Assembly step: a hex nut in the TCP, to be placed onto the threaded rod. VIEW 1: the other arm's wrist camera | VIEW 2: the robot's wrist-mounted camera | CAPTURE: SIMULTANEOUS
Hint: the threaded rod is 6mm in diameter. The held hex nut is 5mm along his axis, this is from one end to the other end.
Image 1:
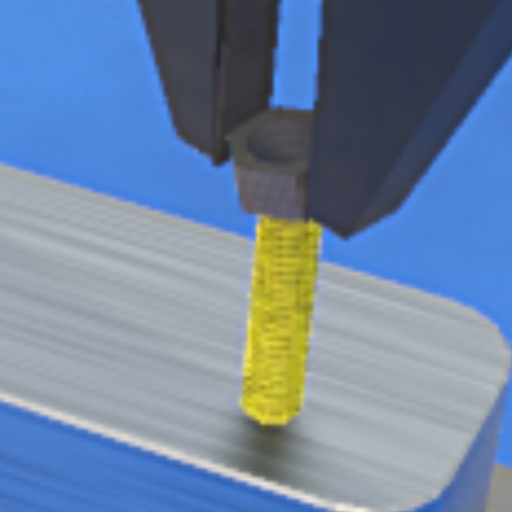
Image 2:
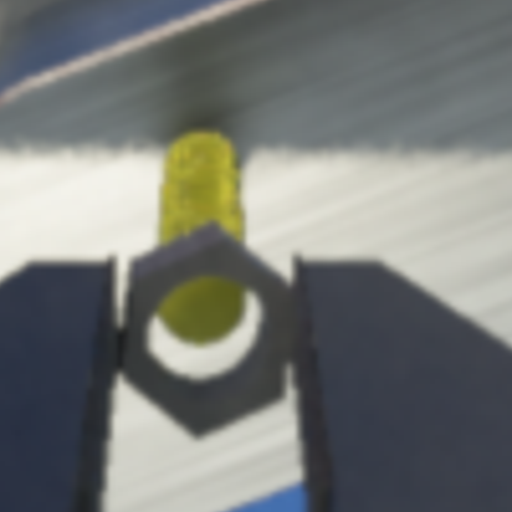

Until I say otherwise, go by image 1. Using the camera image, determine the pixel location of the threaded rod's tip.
(291, 209)

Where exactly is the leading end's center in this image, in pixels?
(291, 187)

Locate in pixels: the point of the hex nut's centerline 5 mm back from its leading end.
(286, 141)

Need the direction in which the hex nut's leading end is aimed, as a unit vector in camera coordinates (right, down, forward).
[0.12, 0.77, 0.62]

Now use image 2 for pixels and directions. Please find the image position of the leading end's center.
(200, 315)

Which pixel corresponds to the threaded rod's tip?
(201, 301)

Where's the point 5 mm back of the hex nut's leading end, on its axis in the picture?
(210, 339)

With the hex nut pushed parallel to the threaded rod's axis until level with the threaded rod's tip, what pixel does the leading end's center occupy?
(200, 297)

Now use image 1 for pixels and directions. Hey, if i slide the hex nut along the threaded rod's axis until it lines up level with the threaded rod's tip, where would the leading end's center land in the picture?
(289, 211)

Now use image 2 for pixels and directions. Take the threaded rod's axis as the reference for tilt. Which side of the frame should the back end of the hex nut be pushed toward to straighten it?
Left

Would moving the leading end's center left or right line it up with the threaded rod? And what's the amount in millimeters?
0.0 mm
